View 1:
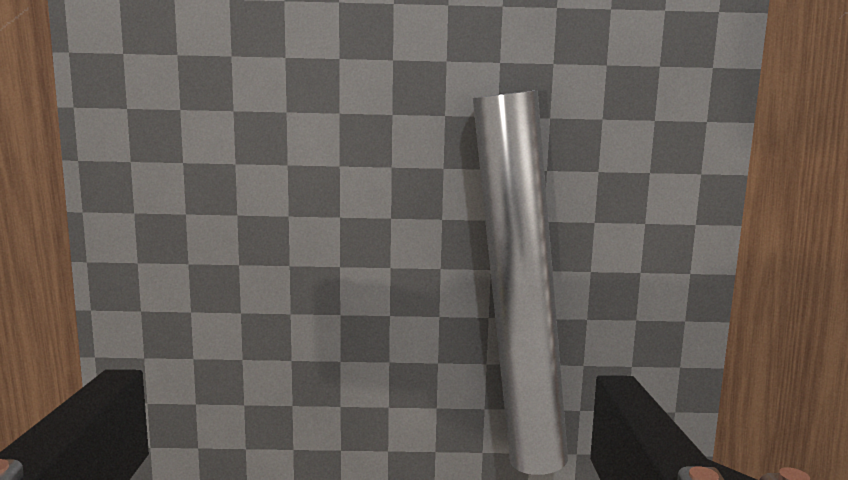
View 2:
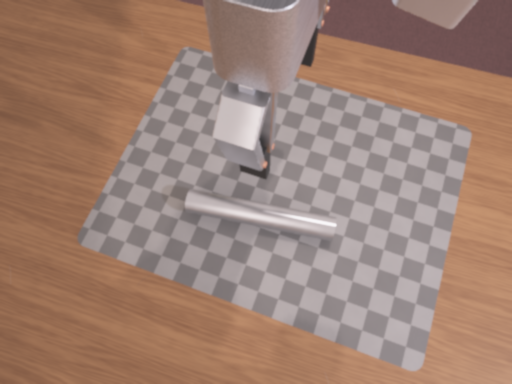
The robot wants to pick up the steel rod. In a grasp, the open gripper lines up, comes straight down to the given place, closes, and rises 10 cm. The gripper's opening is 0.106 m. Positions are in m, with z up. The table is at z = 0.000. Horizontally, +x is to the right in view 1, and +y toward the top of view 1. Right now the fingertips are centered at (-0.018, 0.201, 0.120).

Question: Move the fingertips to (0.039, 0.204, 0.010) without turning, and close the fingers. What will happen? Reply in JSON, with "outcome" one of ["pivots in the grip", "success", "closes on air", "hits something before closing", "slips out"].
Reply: {"outcome": "success"}

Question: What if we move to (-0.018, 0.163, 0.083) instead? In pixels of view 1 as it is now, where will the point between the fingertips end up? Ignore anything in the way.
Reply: (380, 475)

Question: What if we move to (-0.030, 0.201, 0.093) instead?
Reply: (335, 370)

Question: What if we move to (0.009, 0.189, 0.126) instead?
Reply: (489, 475)
